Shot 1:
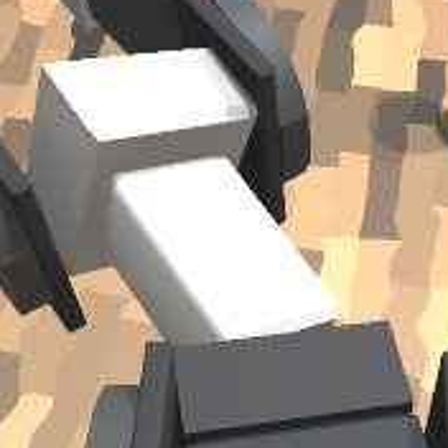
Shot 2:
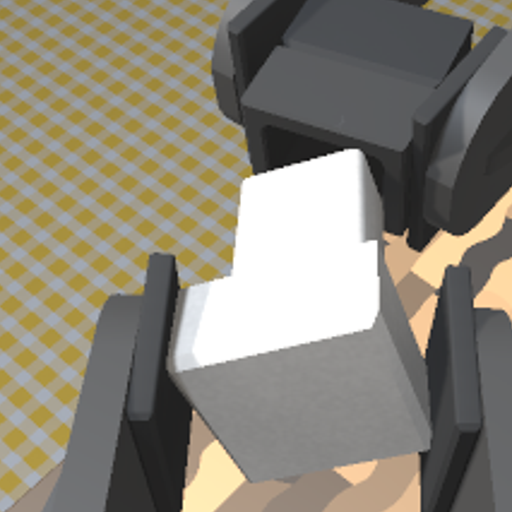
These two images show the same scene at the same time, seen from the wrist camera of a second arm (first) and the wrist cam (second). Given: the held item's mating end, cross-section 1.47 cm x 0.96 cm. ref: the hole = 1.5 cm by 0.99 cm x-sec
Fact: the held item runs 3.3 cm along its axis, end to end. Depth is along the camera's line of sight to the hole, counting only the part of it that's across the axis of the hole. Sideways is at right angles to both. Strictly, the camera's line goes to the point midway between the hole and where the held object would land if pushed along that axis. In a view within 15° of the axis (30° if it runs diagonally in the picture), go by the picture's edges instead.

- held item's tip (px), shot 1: [276, 357]
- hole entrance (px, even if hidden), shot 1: [281, 380]
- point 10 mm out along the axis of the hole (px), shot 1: [265, 306]
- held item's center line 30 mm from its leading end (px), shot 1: [126, 150]
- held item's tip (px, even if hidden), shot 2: [313, 190]
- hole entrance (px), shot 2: [323, 173]
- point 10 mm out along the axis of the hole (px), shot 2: [287, 234]
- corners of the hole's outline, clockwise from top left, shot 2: [262, 124], [382, 160], [381, 219], [270, 184]
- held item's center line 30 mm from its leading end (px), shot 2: [306, 387]
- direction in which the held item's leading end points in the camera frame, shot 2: [0.00, -0.78, 0.62]
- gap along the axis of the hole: 3.0 mm
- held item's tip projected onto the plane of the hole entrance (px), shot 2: [323, 173]
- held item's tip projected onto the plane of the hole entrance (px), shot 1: [281, 380]

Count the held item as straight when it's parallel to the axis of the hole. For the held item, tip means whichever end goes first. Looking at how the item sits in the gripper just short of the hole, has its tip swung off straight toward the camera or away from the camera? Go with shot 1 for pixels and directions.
Its tip has swung 14° away from the camera.

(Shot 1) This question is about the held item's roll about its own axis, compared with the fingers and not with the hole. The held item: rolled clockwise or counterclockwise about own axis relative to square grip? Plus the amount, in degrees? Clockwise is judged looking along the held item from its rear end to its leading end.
counterclockwise, 21°

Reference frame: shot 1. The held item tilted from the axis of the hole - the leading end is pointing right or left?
right

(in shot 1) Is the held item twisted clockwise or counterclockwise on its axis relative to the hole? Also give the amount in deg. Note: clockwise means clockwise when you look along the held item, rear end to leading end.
counterclockwise, 19°

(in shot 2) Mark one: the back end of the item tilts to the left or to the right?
right
